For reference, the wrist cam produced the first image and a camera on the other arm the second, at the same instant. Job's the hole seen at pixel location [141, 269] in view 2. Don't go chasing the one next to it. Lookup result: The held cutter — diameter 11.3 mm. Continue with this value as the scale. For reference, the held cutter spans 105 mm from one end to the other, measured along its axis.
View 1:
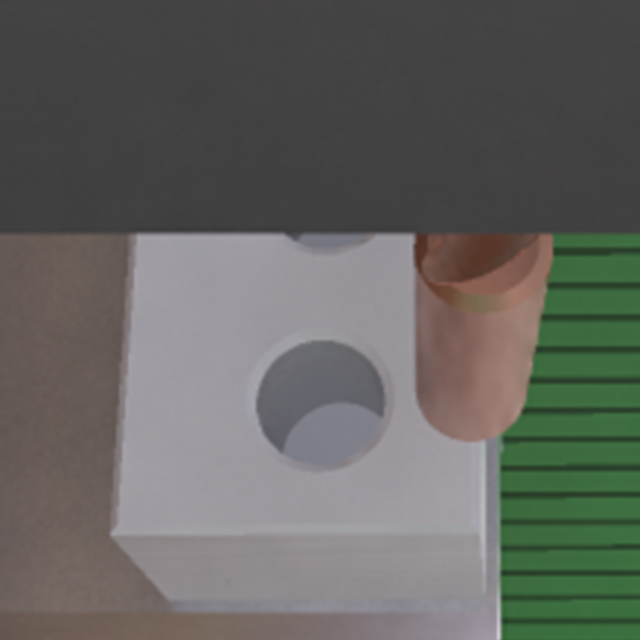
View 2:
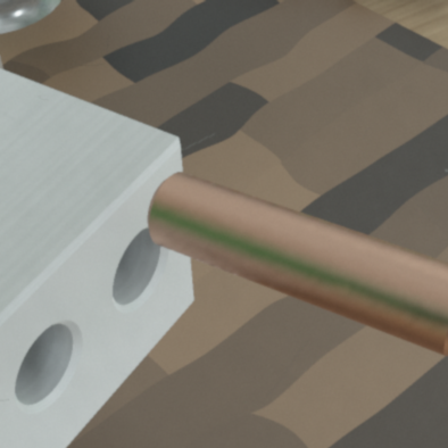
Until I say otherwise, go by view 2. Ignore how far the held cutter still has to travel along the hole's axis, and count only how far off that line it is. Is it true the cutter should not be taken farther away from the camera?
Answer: No
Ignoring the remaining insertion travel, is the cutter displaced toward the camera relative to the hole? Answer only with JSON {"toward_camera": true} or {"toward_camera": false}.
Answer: {"toward_camera": true}
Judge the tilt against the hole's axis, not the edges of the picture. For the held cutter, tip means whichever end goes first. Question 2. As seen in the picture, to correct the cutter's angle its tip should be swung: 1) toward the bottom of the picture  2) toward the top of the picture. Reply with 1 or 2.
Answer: 2
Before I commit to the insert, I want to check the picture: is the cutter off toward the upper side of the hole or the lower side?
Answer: It's off toward the upper side in the picture.
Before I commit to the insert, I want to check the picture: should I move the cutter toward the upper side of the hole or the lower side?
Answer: Move it toward the lower side in the picture.
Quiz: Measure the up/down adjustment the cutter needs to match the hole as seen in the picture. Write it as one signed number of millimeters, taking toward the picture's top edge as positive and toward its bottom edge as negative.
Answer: -10 mm
